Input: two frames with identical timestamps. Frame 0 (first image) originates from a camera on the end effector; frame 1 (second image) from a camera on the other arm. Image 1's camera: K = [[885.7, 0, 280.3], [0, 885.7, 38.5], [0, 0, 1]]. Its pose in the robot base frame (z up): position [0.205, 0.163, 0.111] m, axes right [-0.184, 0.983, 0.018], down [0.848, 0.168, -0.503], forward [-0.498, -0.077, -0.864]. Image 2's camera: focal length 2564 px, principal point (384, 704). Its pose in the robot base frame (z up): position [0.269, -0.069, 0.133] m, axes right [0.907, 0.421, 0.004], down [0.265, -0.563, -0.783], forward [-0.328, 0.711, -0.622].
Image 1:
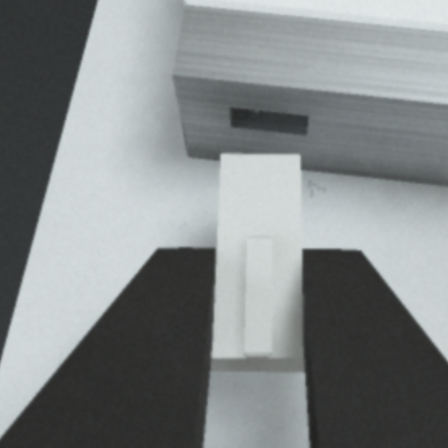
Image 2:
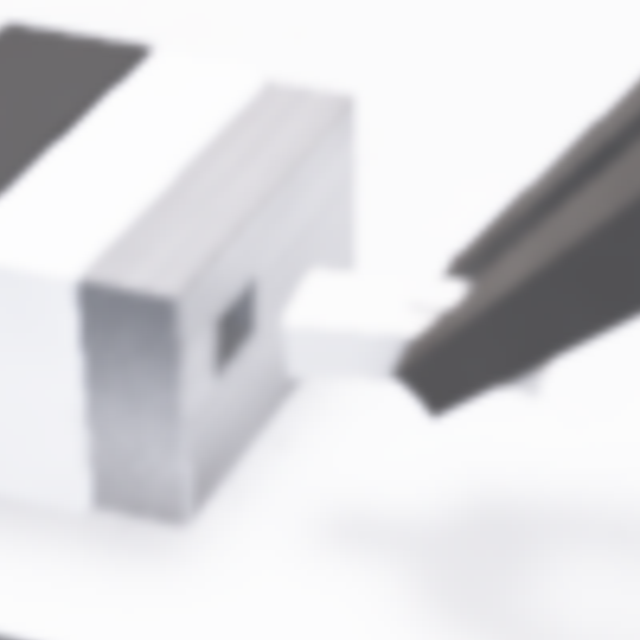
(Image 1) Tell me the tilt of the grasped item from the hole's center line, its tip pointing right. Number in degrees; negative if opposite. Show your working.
Tip at (260, 163)
20 mm back along its center line: (258, 298)
If it were straight, that would be at (242, 300)
The difference has a component of 15.8 px right
At about 7.42 px/mm, that's 15.8 / 7.42 = 2.1 mm
Its rear end leans asin(2.1 / 20) = 6° that way, so its tip points left
Answer: -6

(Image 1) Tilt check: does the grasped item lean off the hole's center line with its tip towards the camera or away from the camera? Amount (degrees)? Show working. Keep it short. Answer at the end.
Tip at (260, 163)
20 mm back along its center line: (258, 298)
If it were straight, that would be at (242, 300)
The difference has a component of 2.5 px towards the camera
At about 1.82 px/mm, that's 2.5 / 1.82 = 1.4 mm
Its rear end leans asin(1.4 / 20) = 4° that way, so its tip points away from the camera
Answer: Away, 4°

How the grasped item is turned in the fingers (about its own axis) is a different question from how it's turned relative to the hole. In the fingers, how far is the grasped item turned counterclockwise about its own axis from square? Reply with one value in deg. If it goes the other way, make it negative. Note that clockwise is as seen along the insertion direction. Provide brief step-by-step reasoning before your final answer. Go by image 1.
Across its tip, its midline runs from (221, 162) to (299, 163)
Square in the fingers, that would run from (221, 162) to (299, 163)
So it's rolled about 0°
Answer: 0

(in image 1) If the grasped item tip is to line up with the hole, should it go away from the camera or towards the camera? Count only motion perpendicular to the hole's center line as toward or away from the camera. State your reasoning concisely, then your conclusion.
Image 1: tip at (260, 163), hole at (268, 121)
Image 2: tip at (298, 323), hole at (235, 327)
Let g be the gap along the axis, d the offset away from image 1's camera, and s the offset to the right in image 1
s ≈ -0.4 mm
In image 1 it looks 6.2 mm out along the axis: 0.91 g + 0.42 d = 6.2
In image 2 it looks -1.7 mm across the axis (down is positive): 0.87 d - 0.49 s = -1.7
Solving: g = 7.8 mm, d = -2.2 mm
Answer: Away
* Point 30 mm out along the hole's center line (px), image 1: (242, 320)
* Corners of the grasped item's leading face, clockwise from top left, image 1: (221, 152), (300, 153), (298, 173), (222, 172)
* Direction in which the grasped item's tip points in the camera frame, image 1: [0.00, -0.83, 0.56]
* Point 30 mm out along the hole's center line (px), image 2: (488, 377)
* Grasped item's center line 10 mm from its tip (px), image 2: (385, 330)
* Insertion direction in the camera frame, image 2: [-0.94, -0.22, 0.27]
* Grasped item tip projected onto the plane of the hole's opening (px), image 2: (234, 310)
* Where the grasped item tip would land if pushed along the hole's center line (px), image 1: (267, 115)

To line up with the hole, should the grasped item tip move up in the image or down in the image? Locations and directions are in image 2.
Down

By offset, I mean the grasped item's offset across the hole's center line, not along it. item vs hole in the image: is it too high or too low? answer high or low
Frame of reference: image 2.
high

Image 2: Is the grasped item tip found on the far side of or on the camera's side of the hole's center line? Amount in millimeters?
Camera's side, 1.5 mm

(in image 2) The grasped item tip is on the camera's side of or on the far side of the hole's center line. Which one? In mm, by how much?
Camera's side, 1.5 mm
